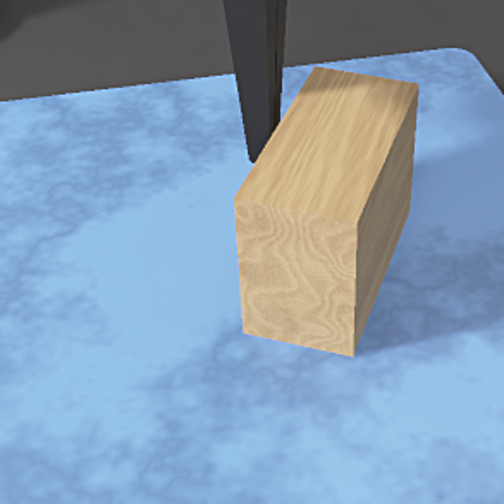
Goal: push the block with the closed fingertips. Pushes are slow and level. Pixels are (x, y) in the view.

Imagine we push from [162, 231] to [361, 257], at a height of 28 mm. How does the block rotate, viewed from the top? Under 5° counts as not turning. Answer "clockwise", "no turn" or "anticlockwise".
anticlockwise

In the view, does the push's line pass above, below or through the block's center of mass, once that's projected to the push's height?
Below it

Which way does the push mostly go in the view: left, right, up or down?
right
